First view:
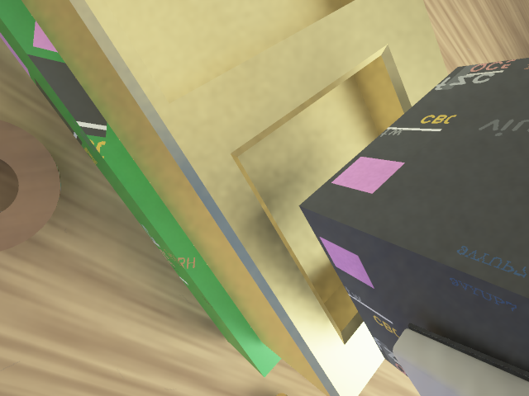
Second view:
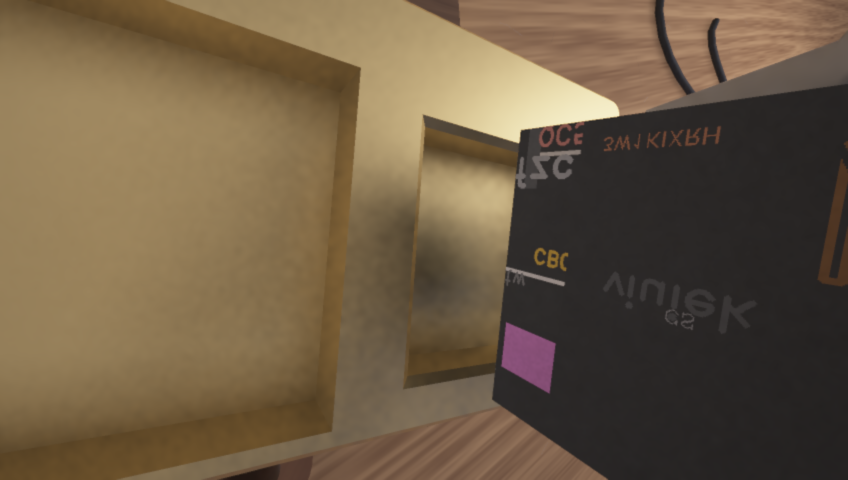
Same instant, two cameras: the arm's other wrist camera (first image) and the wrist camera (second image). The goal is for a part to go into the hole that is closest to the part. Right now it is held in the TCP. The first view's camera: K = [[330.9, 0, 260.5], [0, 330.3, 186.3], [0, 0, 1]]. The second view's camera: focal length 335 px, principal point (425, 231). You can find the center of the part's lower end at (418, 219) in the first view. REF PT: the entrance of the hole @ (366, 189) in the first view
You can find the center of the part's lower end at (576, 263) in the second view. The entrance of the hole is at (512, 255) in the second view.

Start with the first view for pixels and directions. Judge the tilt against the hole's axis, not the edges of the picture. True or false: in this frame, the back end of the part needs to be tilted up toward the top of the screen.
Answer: True
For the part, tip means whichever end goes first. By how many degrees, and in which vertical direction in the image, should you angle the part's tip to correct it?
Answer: 9.7° down
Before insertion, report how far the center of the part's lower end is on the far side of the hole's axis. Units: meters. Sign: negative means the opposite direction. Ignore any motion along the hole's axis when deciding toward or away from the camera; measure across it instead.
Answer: 0.0049
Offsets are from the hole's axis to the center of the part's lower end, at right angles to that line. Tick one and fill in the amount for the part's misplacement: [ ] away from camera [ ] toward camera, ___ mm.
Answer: Away from camera, 4.9 mm
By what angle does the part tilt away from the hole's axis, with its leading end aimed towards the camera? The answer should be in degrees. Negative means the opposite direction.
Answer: -0.7
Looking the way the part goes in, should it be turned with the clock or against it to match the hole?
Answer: With it
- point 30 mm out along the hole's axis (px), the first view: (476, 192)
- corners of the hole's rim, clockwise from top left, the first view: (241, 156), (386, 52), (447, 210), (345, 335)
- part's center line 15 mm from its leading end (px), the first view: (477, 236)
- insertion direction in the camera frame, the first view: [-0.51, -0.02, 0.86]
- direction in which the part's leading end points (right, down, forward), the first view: [-0.48, -0.18, 0.86]
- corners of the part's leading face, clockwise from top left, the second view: (519, 129), (637, 166), (612, 346), (491, 399)
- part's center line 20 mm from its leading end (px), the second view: (667, 281)
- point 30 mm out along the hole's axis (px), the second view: (622, 264)
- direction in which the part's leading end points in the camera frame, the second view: [-0.60, -0.12, 0.79]
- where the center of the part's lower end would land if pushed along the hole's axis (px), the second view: (534, 259)
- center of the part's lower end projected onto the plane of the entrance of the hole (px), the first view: (376, 214)
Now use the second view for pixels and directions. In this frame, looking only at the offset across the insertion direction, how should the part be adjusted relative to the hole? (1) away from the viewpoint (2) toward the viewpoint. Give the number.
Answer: 2
